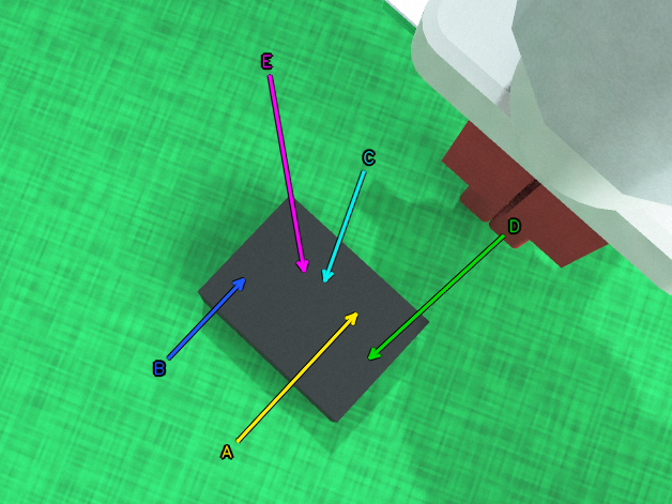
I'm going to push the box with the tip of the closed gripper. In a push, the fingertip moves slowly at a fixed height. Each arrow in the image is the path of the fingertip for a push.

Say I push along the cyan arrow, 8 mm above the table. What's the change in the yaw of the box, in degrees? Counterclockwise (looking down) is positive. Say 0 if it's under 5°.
0

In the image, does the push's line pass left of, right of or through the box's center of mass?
Through it

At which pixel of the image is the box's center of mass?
(311, 311)

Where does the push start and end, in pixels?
From (363, 172) to (325, 280)
